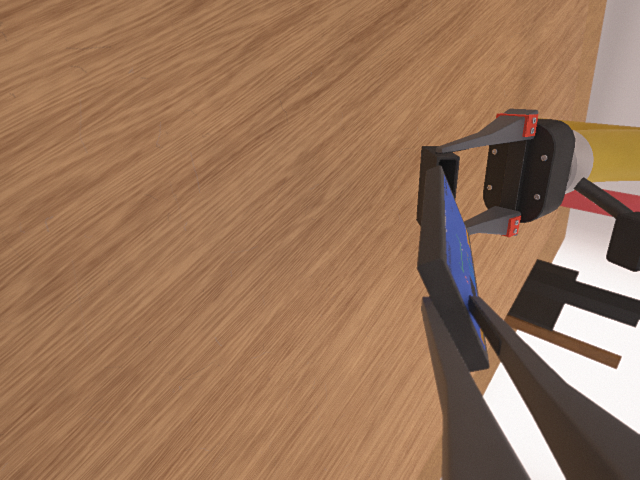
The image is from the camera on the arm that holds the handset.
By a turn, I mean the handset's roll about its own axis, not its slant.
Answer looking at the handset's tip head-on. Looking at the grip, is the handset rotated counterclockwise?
No

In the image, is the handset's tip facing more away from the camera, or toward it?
Away

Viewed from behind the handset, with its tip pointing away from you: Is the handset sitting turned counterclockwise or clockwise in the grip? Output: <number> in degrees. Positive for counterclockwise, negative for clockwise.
+26.9

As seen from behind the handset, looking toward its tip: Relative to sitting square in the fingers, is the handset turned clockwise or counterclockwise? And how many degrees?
26.9° counterclockwise
